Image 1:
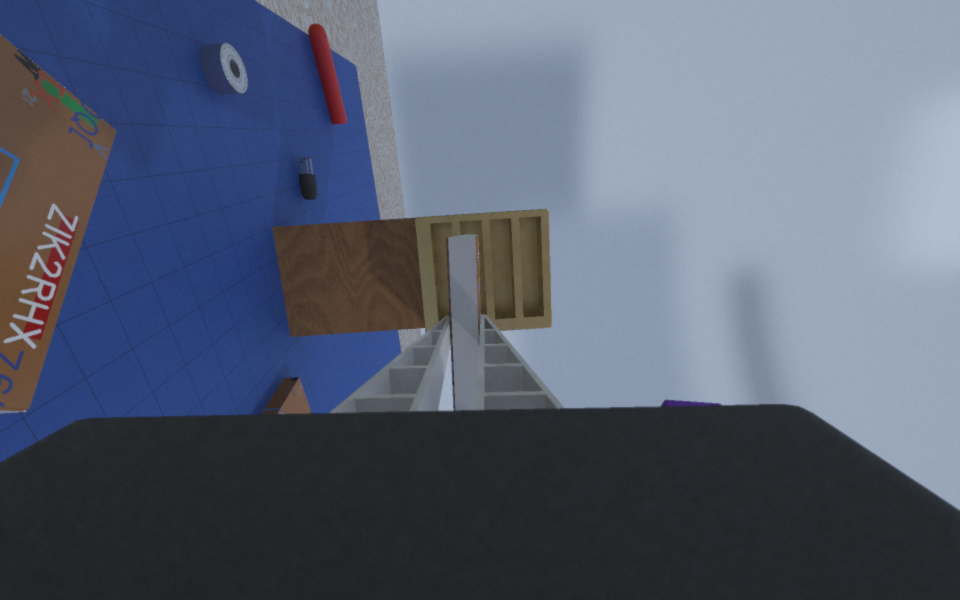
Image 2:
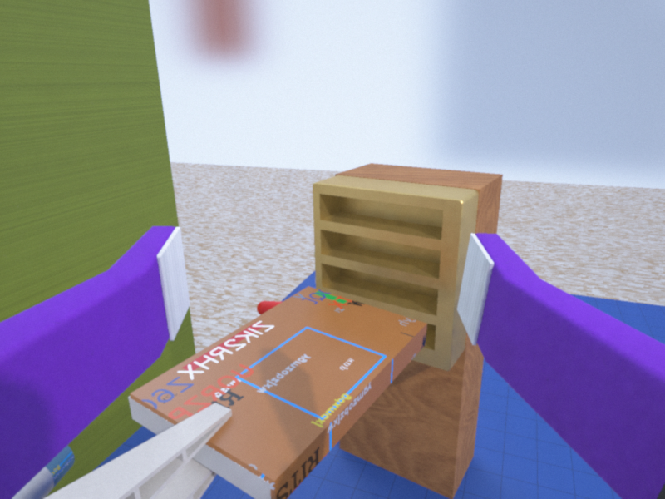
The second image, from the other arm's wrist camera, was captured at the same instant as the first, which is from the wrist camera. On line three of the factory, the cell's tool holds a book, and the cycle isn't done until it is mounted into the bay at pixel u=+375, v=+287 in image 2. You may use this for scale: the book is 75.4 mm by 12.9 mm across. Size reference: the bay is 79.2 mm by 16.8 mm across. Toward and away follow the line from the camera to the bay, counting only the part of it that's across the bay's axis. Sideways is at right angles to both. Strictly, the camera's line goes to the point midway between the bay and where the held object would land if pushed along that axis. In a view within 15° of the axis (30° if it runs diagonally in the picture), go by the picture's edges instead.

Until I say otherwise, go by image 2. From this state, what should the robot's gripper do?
Turn the book 2° counterclockwise, as seen from its back end. Shift the book 7.2 mm up in the image and 3.5 mm away from the camera. Then push it straight in.
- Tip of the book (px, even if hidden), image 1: (471, 287)
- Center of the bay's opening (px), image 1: (473, 272)
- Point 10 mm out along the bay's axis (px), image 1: (473, 273)
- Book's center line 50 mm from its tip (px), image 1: (469, 299)
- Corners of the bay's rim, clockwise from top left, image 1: (459, 221), (481, 220), (487, 319), (466, 321)
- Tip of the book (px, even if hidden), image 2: (363, 313)
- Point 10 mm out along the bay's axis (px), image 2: (367, 294)
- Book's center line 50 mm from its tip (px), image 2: (310, 355)
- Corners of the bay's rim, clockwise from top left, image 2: (321, 263), (438, 289), (436, 315), (321, 286)
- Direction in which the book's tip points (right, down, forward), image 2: [0.56, -0.30, 0.77]
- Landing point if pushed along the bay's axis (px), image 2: (386, 294)
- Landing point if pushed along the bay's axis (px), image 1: (471, 281)

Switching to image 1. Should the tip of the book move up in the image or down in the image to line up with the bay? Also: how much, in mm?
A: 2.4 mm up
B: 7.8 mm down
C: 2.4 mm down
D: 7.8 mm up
D

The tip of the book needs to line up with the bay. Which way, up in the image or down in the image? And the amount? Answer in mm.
Up, 7.8 mm

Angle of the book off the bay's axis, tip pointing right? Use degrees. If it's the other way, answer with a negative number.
1
